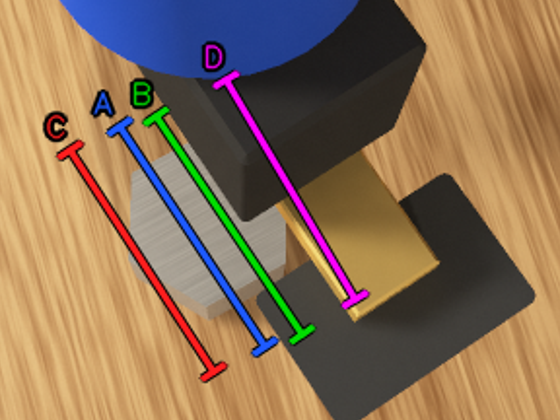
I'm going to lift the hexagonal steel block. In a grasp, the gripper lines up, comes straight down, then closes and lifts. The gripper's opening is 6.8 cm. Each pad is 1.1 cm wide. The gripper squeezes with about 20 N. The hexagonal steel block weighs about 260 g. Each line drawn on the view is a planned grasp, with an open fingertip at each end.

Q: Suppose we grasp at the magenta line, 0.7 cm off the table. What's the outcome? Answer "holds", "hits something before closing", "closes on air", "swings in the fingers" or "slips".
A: slips
